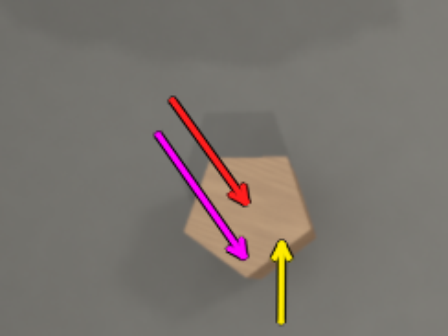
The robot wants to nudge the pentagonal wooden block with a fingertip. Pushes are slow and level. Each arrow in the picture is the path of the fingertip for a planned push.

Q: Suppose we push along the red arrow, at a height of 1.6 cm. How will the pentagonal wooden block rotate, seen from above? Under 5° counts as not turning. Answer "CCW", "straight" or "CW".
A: straight
